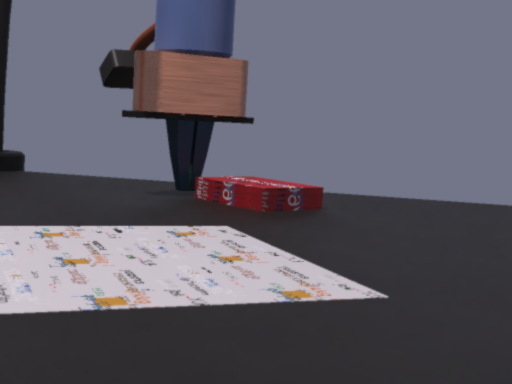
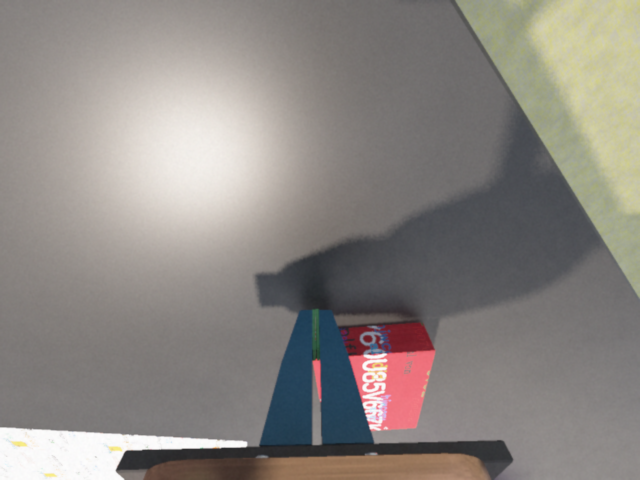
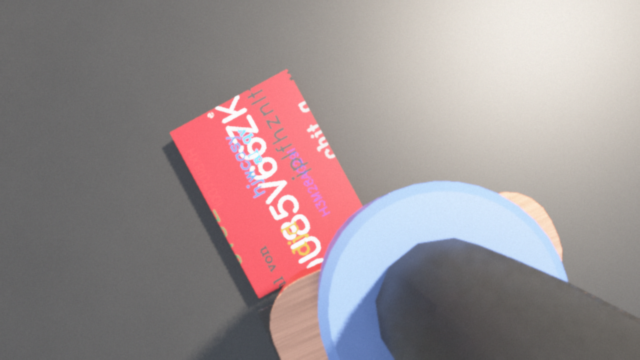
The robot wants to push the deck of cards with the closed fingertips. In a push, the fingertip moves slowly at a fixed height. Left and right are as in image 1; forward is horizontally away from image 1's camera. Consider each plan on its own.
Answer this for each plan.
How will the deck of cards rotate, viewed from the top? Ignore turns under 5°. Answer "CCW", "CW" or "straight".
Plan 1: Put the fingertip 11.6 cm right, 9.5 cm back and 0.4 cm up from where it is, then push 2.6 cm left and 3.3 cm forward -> straight
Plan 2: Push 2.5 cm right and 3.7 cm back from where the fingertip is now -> CCW
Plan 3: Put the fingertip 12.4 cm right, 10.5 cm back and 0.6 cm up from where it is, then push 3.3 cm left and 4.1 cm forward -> straight
